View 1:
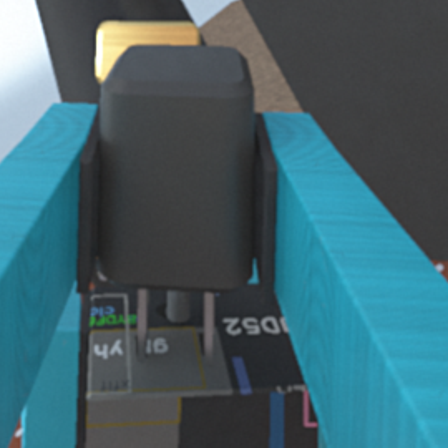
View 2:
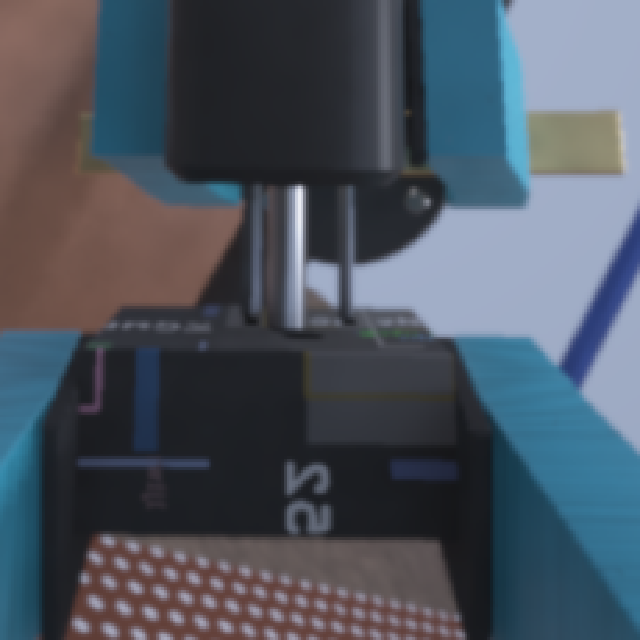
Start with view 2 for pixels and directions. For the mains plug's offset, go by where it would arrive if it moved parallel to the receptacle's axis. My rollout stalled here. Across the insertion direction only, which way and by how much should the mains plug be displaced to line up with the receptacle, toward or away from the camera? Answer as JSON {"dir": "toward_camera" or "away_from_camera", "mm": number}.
{"dir": "toward_camera", "mm": 2.8}
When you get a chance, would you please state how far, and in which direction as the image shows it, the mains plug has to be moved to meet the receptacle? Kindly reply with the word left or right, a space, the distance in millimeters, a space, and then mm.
right 1.1 mm
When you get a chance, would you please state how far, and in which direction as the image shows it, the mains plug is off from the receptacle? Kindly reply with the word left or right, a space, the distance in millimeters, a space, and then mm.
left 1.1 mm
